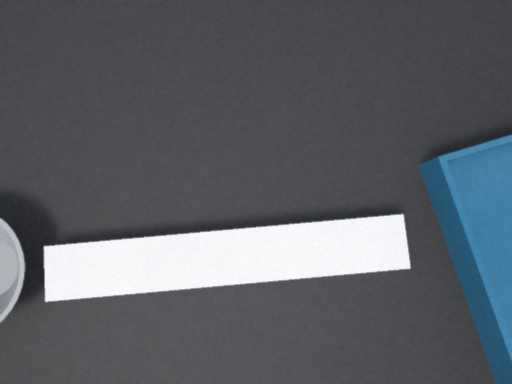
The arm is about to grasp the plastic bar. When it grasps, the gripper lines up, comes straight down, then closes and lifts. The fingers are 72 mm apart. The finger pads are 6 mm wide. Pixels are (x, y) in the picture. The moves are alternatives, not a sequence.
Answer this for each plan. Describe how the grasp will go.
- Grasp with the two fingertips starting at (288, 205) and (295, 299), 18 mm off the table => It's held firmly, and lifts cleanly.
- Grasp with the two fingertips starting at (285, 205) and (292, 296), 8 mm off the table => It's held firmly, and lifts cleanly.
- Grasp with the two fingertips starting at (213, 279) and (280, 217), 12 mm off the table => A finger hits the plastic bar on the way in.
